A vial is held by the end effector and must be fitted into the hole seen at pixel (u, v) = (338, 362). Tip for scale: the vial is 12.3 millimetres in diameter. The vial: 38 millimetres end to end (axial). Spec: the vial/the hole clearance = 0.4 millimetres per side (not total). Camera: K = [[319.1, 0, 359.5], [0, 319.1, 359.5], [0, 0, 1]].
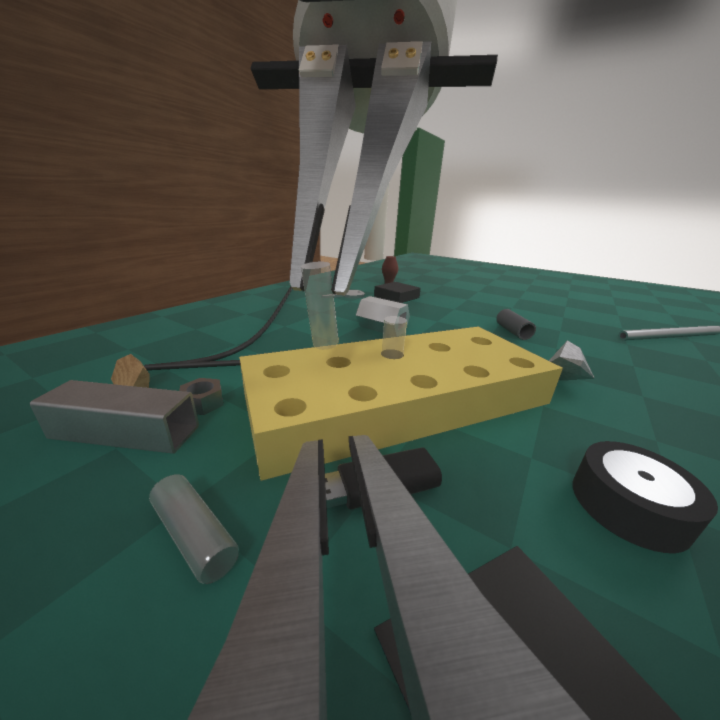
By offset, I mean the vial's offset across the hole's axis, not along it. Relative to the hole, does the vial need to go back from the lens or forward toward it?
Back from the lens, 11 mm.

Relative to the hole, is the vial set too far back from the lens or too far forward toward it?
Too far forward toward the lens, 11 mm.

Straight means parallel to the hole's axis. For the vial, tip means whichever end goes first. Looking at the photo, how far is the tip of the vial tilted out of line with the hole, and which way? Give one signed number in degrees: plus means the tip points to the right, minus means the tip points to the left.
7°

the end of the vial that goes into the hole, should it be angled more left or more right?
left

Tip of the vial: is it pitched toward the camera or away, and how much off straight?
Away, 3°

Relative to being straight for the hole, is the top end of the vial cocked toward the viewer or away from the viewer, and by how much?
Toward the viewer, 3°

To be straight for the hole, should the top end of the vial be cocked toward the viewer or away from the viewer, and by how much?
Away from the viewer, 3°

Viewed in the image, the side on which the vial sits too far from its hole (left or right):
Left

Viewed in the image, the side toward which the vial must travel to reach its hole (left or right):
Right

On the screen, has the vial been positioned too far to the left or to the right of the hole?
It has been positioned too far to the left.
